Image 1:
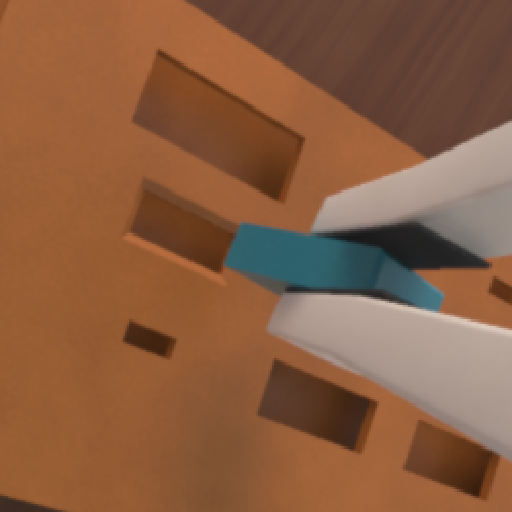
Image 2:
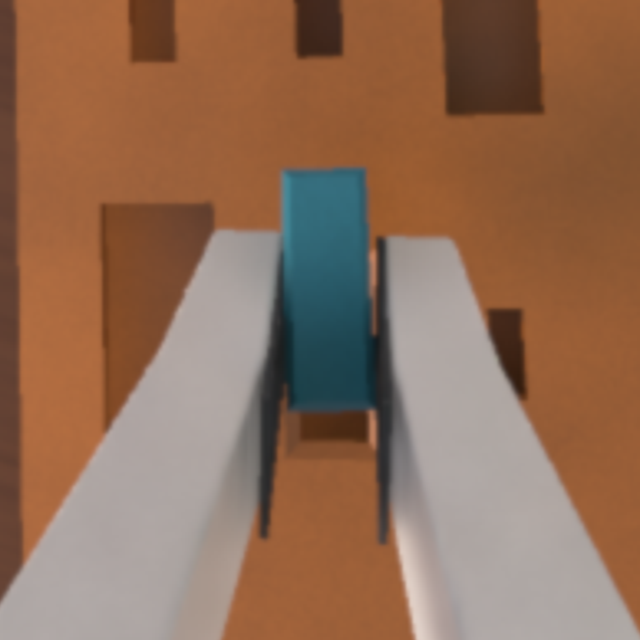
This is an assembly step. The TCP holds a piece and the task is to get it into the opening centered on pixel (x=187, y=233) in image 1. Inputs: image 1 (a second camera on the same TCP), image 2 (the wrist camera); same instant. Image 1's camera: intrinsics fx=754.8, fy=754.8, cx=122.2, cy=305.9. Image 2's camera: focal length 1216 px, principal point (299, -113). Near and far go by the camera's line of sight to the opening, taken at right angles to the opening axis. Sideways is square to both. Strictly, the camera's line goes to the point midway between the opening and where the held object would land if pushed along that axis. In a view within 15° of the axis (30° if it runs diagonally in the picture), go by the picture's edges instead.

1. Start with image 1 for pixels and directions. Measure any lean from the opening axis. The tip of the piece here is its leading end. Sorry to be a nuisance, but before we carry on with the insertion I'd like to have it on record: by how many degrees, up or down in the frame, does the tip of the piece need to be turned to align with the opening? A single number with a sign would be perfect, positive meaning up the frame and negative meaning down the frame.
-10°

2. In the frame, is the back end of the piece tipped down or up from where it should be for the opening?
down

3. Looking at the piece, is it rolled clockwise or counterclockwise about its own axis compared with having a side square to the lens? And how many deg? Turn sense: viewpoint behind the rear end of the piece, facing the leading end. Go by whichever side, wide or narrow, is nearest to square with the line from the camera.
11 degrees clockwise

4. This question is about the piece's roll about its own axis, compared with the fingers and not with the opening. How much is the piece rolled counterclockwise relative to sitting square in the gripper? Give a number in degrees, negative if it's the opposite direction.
+4

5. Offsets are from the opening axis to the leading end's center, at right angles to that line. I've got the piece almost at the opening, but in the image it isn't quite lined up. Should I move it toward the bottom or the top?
top

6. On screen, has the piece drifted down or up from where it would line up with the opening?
Down

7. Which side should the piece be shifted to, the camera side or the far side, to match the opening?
The camera side, 8.7 mm.

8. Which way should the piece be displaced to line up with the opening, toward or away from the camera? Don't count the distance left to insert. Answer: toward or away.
toward

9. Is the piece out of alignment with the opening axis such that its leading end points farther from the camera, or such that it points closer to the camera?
Closer

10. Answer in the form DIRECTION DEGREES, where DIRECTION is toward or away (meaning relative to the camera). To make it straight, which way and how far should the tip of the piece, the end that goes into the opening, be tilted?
away 12

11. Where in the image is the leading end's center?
(264, 263)

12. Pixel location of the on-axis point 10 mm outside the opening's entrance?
(215, 232)

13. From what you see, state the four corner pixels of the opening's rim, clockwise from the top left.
(147, 189), (239, 234), (225, 275), (132, 232)

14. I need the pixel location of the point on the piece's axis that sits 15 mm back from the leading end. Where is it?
(331, 279)

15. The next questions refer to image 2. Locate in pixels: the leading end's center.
(334, 295)

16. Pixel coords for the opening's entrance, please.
(330, 353)

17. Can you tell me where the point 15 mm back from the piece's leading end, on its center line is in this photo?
(331, 291)

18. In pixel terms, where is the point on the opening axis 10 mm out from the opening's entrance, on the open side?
(322, 378)

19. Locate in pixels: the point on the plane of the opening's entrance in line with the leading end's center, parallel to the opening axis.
(344, 270)

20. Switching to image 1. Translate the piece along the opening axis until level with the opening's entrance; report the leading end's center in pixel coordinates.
(225, 263)
